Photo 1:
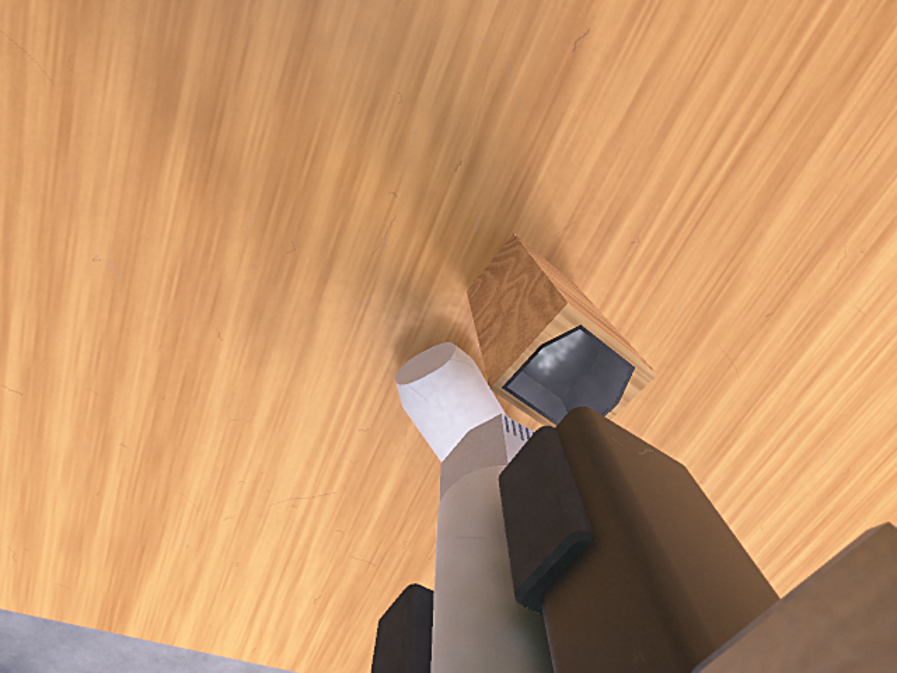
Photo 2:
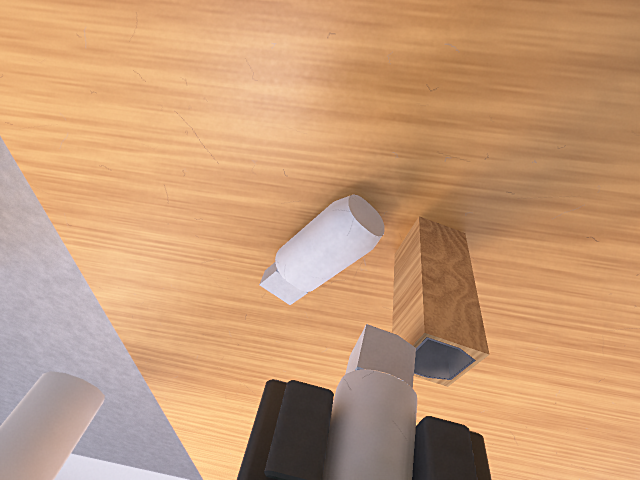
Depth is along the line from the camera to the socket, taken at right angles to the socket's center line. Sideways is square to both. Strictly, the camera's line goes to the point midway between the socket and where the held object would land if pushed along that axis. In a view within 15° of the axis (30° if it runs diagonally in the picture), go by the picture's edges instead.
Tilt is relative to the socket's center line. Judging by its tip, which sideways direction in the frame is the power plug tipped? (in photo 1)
Right
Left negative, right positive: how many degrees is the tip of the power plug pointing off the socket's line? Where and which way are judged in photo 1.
5°
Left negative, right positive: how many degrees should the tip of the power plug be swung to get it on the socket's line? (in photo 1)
-5°
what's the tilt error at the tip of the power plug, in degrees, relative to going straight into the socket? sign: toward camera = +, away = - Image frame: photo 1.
+3°
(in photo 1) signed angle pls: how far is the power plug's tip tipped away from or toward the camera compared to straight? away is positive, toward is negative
-3°
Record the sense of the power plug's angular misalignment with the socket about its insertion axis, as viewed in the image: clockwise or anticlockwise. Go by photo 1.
anticlockwise
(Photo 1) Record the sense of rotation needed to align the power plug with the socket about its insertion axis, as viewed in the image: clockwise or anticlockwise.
clockwise
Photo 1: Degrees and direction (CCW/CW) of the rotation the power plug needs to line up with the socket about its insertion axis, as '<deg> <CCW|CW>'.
5 CW
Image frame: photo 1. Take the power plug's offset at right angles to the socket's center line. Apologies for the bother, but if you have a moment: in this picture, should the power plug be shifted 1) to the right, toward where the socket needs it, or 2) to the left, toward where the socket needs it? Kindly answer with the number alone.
1
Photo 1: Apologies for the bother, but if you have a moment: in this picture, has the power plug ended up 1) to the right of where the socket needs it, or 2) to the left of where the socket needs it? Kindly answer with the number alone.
2
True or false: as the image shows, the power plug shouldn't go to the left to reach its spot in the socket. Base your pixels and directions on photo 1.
True
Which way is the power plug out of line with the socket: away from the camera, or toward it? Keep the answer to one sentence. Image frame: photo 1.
It is out of line away from the camera.
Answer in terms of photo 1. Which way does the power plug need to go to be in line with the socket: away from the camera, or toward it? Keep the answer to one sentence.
It needs to go toward the camera.
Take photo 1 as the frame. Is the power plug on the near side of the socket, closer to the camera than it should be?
No
